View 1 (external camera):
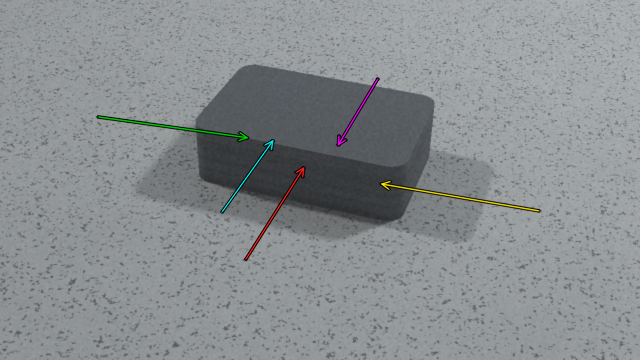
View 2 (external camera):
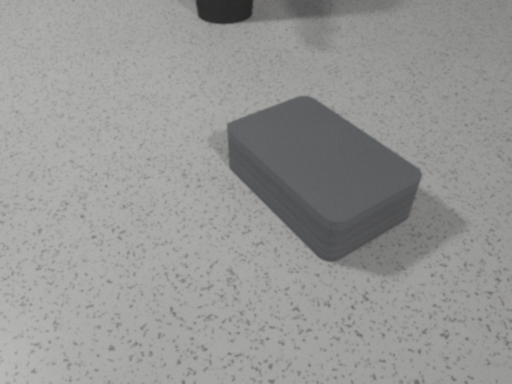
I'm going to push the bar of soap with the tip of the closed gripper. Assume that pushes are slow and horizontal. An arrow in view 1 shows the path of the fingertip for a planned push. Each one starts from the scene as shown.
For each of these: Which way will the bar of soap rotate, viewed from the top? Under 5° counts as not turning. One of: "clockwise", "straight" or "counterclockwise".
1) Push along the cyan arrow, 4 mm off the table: clockwise
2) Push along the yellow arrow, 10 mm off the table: clockwise
